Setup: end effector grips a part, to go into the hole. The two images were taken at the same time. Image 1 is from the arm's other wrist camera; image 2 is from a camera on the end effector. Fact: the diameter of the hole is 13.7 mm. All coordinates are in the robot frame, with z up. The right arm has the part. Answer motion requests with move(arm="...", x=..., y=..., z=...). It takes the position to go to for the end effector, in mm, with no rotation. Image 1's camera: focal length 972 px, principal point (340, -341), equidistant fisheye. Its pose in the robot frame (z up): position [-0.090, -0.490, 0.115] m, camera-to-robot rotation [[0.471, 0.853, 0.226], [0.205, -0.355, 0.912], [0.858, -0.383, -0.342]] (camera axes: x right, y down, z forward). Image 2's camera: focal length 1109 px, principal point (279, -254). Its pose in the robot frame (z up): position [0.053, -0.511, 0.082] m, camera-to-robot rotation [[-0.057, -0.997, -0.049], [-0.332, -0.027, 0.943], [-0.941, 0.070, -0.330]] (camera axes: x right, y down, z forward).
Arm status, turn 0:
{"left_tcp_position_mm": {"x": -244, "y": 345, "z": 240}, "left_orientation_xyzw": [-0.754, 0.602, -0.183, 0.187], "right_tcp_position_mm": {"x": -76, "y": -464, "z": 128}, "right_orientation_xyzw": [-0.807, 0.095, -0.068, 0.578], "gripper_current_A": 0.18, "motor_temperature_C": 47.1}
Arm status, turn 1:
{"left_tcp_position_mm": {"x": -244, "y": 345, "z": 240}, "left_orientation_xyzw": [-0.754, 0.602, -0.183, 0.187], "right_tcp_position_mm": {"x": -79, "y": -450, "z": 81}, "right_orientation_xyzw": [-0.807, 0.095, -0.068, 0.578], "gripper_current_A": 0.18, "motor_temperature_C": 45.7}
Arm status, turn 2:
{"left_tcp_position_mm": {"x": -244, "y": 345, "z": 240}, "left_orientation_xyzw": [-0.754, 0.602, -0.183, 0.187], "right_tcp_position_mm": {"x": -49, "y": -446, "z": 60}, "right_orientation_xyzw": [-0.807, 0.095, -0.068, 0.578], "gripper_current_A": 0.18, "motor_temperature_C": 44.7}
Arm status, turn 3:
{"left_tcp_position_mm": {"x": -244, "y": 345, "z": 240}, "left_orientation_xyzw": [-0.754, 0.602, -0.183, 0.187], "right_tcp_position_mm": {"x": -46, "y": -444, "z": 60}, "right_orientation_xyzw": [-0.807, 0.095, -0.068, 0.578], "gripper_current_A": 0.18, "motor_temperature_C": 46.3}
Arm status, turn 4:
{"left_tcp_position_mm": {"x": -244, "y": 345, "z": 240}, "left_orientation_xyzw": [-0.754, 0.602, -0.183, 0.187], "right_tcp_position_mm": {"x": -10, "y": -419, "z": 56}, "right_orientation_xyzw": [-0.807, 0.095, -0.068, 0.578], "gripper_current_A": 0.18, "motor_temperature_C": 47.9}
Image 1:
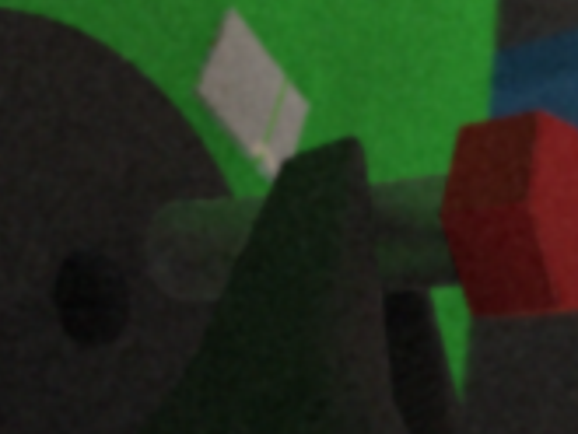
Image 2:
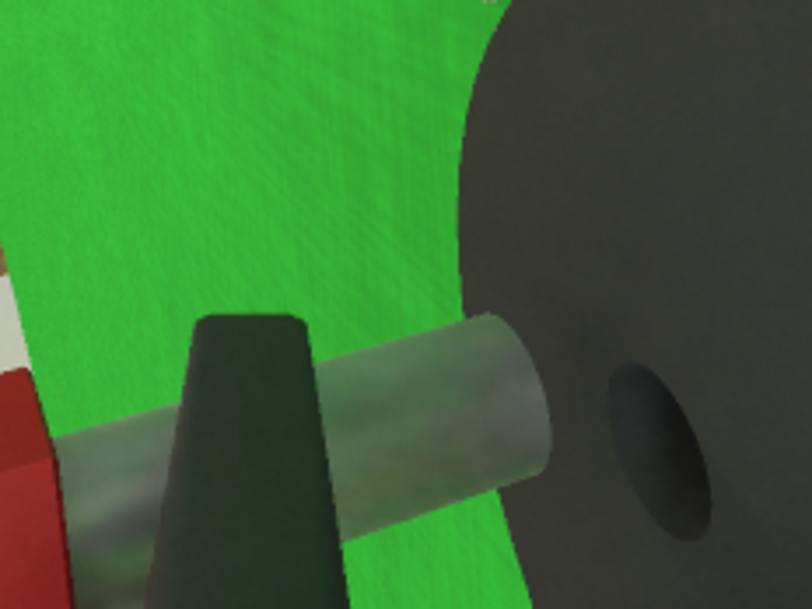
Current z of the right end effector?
56 mm
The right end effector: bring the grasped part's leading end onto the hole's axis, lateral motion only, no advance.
move(arm="right", x=-12, y=-428, z=56)
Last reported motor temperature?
47.9 C
